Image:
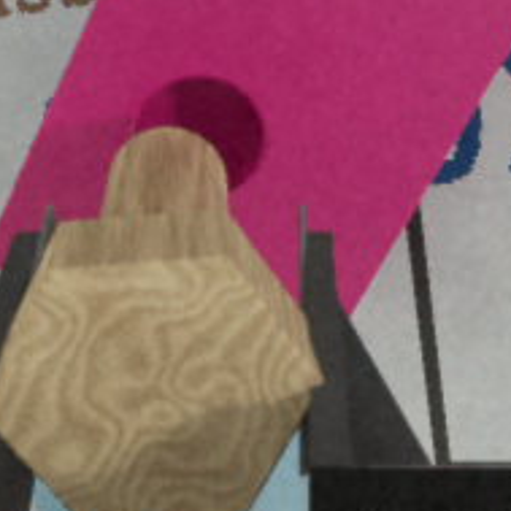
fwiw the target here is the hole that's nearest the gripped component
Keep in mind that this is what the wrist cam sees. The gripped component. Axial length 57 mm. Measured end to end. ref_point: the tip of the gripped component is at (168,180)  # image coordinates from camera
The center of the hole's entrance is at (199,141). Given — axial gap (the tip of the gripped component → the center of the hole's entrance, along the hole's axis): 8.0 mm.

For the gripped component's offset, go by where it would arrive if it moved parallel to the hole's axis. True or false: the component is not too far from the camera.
False
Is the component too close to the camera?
No.
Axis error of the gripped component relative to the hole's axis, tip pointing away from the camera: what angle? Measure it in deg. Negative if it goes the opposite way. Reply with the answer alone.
+2
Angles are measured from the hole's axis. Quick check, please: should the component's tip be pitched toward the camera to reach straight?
Yes
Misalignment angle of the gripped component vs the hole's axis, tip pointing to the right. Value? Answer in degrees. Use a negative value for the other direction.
-2
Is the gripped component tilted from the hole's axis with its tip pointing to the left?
yes
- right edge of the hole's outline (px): (263,150)
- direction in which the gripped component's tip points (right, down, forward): [-0.08, -0.37, 0.93]
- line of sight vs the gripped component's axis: 21 degrees
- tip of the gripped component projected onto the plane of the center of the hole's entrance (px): (171,159)
